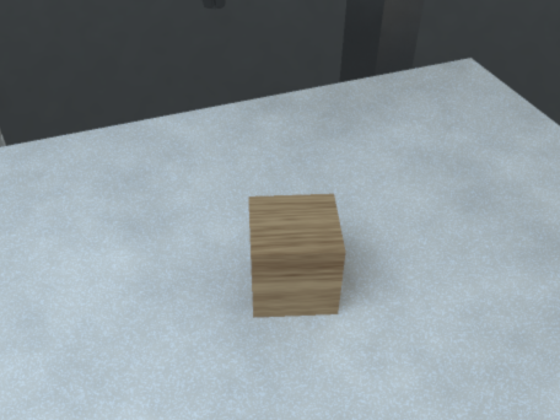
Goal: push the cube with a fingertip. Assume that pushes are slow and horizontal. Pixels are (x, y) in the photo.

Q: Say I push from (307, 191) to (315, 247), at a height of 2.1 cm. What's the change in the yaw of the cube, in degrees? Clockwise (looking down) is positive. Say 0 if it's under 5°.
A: 9
